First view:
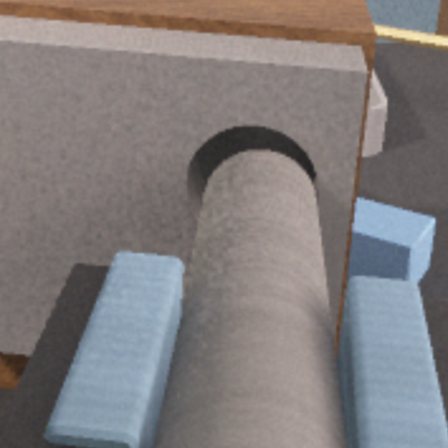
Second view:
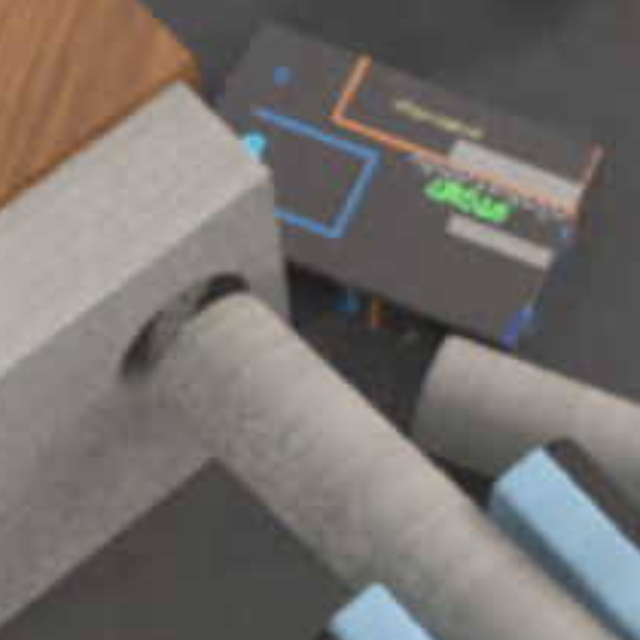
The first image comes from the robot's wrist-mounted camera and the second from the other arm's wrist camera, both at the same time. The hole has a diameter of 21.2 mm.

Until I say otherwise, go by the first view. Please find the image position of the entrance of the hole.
(251, 188)
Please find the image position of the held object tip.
(259, 203)
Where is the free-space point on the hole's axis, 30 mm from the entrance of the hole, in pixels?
(237, 281)
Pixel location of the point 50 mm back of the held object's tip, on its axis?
(252, 395)
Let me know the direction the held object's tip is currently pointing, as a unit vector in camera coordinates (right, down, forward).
[0.06, -0.28, 0.96]
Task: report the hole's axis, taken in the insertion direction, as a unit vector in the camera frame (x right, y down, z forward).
[0.09, -0.30, 0.95]
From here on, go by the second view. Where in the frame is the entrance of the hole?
(184, 338)
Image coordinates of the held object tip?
(208, 349)
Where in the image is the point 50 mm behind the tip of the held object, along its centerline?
(488, 619)
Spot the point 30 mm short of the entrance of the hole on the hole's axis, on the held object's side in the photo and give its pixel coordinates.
(343, 505)
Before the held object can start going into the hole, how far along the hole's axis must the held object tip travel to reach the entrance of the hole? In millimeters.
2.6 mm
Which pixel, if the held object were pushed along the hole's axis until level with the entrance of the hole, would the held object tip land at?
(195, 335)
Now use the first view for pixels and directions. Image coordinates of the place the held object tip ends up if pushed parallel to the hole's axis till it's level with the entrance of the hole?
(260, 196)
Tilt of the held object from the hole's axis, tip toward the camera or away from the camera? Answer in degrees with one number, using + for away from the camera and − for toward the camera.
+2
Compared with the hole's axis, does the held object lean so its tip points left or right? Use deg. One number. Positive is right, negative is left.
-2
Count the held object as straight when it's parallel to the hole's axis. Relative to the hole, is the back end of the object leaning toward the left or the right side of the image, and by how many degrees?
Toward the right side, 2 degrees
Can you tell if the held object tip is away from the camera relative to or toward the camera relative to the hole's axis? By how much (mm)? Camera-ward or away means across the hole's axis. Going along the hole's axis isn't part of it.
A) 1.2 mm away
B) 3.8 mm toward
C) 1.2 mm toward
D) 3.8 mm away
A
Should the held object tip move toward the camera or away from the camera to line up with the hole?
Toward
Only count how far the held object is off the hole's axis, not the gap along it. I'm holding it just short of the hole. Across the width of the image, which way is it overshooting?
To the right.
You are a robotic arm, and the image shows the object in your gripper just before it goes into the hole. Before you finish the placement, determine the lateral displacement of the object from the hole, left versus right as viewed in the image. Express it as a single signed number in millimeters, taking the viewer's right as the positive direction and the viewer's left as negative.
+1.6 mm
